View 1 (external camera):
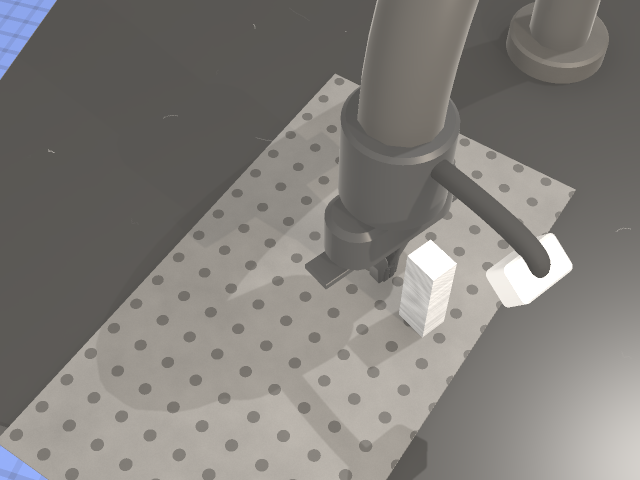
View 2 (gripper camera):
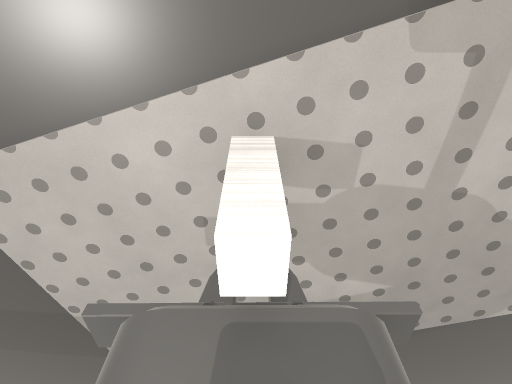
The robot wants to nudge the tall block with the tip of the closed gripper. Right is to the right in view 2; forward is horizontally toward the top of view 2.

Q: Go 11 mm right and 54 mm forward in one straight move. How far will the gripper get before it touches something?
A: About 10 mm
